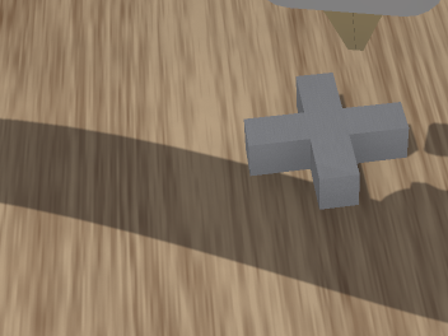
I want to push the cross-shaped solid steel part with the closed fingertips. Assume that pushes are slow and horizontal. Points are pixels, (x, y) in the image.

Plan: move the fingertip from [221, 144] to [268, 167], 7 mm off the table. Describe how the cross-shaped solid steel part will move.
It slides, and turns counterclockwise by about 20° (seen from above).
